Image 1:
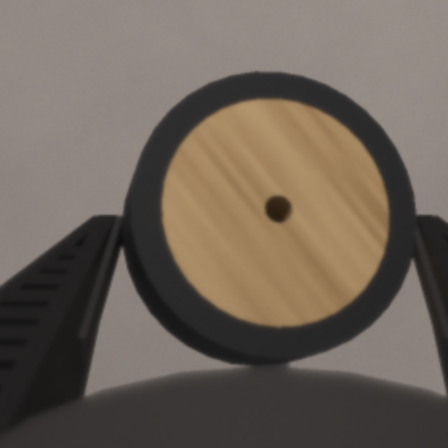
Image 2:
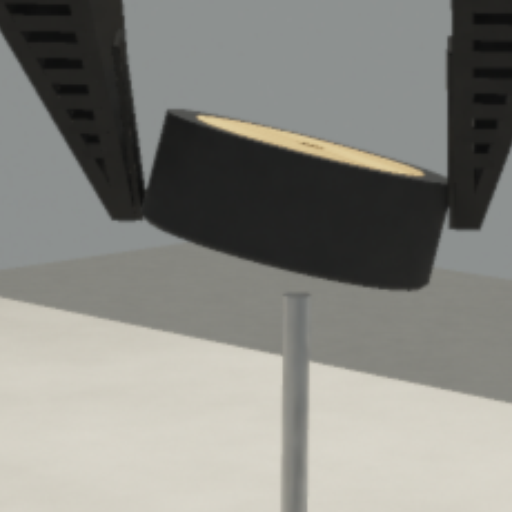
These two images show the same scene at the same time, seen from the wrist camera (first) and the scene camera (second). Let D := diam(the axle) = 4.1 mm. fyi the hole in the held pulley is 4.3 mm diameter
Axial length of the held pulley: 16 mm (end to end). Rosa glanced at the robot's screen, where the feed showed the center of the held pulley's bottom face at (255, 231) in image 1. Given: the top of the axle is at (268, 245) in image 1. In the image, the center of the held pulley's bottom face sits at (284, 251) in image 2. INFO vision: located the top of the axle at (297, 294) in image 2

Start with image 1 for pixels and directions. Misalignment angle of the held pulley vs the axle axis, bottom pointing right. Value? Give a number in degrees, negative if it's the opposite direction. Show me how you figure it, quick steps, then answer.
Bottom at (255, 231)
10 mm back along its center line: (268, 218)
If it were straight, that would be at (254, 222)
The difference has a component of 14.5 px right
At about 6.39 px/mm, that's 14.5 / 6.39 = 2.3 mm
Its rear end leans asin(2.3 / 10) = 13° that way, so its bottom points left
Answer: -13
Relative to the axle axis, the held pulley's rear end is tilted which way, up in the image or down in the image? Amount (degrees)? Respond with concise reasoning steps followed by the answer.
Bottom at (255, 231)
10 mm back along its center line: (268, 218)
If it were straight, that would be at (254, 222)
The difference has a component of 4.1 px up in the image
At about 6.32 px/mm, that's 4.1 / 6.32 = 0.6 mm
Its rear end leans asin(0.6 / 10) = 3° that way, so its bottom points down in the image
Answer: Up, 3°
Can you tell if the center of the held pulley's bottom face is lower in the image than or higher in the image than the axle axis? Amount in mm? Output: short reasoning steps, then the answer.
Bottom at (255, 231), axle at (268, 245)
Gap along the axis ≈ 6.2 mm
Pushed straight on, it lands at (255, 236)
Its miss has a component of 8.3 px up in the image
Scale that way ≈ 5.75 px/mm
Offset = 8.3 / 5.75 = 1.4 mm
Answer: Higher, 1.4 mm
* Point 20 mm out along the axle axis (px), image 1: (269, 227)
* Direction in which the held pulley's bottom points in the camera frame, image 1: [-0.23, 0.27, 0.94]
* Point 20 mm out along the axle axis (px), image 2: (299, 161)
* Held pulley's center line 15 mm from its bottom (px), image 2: (308, 154)
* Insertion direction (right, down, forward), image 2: [-0.02, 1.00, 0.03]
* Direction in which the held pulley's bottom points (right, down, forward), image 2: [-0.25, 0.97, -0.02]
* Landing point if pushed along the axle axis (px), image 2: (283, 292)
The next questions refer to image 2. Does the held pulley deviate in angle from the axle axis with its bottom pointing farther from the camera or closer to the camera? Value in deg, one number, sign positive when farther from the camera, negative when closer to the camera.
-2
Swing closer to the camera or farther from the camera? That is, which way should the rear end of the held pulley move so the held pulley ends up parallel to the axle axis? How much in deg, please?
Closer, 2°
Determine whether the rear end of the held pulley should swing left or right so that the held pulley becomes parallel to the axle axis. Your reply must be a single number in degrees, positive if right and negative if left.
-13
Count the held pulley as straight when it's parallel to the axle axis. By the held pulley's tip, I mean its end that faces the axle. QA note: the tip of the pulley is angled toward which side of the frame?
Left
